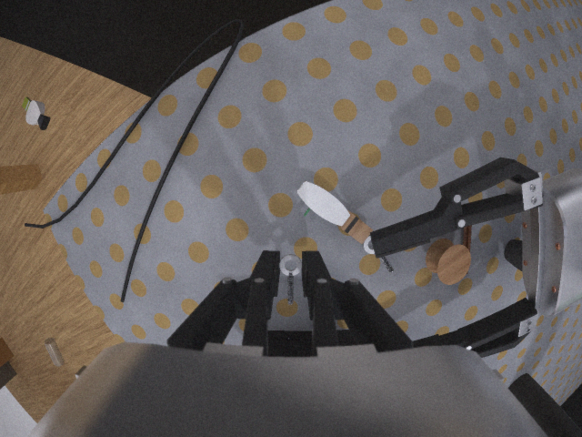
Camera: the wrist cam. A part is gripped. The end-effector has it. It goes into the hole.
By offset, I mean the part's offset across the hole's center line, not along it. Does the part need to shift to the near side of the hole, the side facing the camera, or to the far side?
near
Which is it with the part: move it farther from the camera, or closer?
Move it closer to the camera, 8.3 mm.
